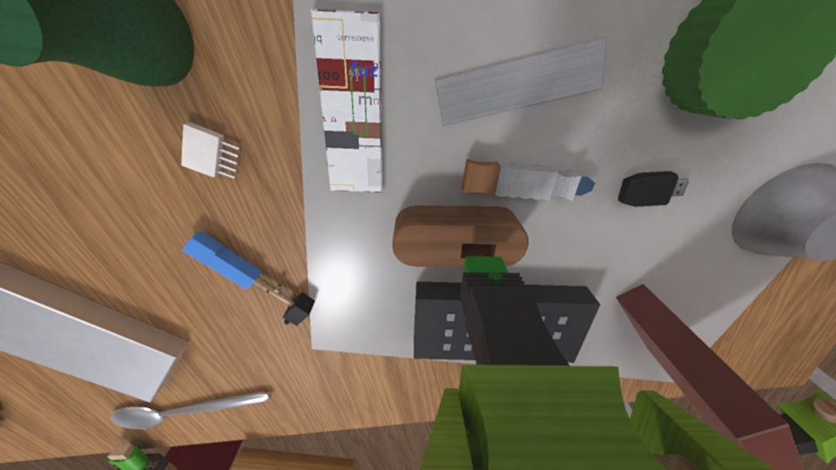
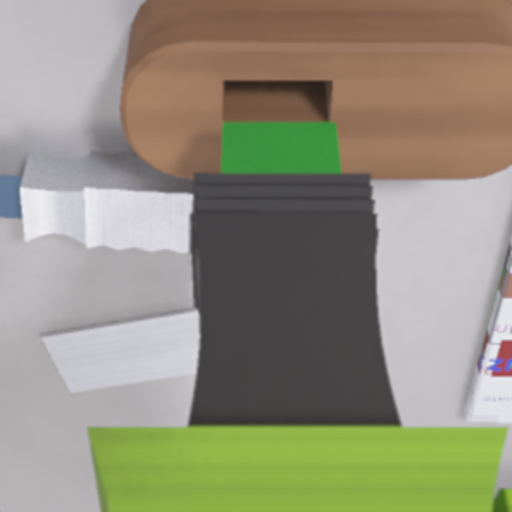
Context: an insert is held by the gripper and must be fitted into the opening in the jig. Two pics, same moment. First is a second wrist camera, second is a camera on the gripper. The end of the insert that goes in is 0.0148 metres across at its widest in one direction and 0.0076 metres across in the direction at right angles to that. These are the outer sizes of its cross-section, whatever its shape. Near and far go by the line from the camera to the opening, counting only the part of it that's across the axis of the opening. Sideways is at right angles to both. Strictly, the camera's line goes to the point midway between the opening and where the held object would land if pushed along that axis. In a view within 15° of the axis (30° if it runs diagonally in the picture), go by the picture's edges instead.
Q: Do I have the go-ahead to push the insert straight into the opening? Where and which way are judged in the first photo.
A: Yes. It's lined up and straight, so slide it straight in.
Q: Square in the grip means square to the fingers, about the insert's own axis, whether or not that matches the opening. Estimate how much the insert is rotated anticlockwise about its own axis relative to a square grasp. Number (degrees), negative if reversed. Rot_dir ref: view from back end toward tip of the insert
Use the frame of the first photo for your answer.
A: 0
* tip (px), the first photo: [482, 263]
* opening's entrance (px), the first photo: [478, 251]
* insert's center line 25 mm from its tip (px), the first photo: [496, 305]
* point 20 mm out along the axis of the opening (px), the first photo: [487, 279]
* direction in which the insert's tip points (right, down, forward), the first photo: [0.00, -0.49, 0.87]
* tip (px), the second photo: [278, 144]
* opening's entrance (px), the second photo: [277, 104]
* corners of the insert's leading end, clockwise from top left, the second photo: [225, 121], [333, 122], [330, 166], [226, 166]
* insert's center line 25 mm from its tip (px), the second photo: [283, 272]
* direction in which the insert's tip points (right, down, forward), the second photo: [-0.01, -0.69, 0.72]
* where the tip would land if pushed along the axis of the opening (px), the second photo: [277, 104]
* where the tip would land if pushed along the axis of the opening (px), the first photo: [478, 251]
